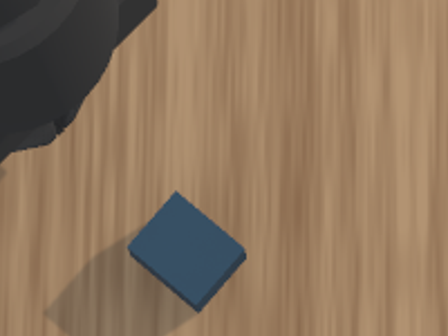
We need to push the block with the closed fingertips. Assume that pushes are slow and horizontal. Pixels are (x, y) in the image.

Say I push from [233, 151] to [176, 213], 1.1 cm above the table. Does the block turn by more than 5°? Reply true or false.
true
